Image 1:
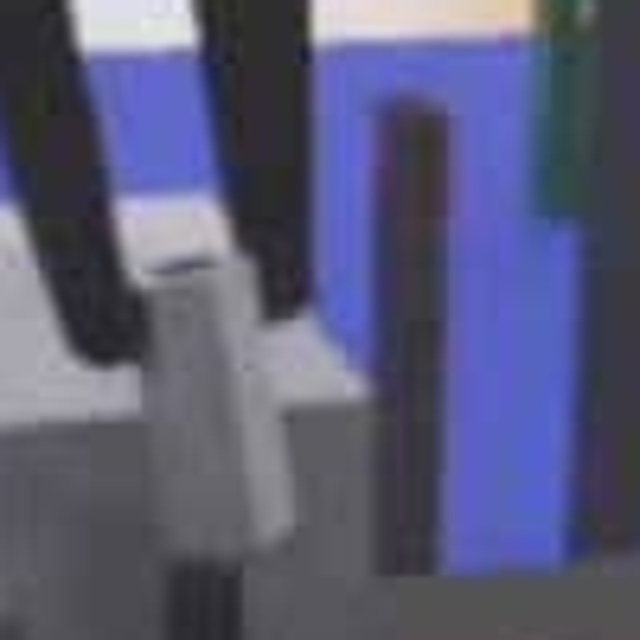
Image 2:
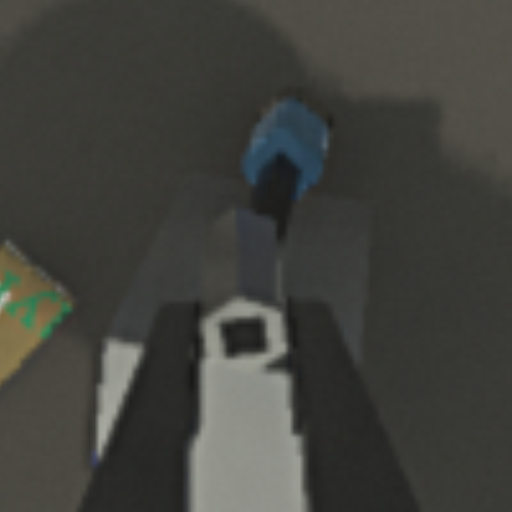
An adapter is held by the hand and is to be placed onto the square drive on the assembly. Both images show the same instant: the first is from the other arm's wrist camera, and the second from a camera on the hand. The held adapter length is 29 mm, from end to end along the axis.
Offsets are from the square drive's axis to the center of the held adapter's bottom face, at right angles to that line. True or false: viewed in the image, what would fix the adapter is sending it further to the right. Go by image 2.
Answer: True
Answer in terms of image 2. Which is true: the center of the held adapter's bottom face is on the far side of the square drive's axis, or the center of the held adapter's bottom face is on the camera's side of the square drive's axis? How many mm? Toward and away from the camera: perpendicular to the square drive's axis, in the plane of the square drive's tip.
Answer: 2.2 mm to the camera's side
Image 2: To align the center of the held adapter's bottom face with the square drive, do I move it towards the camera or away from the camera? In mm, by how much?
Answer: 2.2 mm away
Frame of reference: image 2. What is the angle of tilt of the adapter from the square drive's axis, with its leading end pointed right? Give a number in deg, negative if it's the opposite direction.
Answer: -9.3
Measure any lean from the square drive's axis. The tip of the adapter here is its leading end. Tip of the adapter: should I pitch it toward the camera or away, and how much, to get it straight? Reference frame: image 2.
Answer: Away, 3.9°
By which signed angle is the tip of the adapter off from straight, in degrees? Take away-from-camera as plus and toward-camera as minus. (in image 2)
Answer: -3.9°
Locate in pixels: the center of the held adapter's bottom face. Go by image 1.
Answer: [232, 535]
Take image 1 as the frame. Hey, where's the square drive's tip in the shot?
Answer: [205, 552]
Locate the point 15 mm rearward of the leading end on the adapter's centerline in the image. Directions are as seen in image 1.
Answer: [207, 398]
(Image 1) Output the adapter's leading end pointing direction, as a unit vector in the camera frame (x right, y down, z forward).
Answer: [0.17, 0.97, 0.15]
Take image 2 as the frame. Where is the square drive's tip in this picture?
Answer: [256, 251]
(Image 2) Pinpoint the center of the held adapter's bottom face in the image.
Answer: [242, 241]
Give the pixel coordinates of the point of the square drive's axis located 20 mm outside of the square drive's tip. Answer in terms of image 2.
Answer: [240, 301]
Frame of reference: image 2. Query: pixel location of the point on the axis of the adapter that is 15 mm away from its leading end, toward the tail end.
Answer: [243, 288]
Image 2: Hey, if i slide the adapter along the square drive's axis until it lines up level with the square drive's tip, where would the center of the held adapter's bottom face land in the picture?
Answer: [244, 235]
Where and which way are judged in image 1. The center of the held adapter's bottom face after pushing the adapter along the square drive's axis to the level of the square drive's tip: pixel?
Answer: [232, 560]
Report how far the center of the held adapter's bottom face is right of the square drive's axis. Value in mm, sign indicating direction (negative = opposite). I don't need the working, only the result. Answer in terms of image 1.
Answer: +2.8
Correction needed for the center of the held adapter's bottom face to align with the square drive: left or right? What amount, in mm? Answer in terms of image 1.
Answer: 2.8 mm left
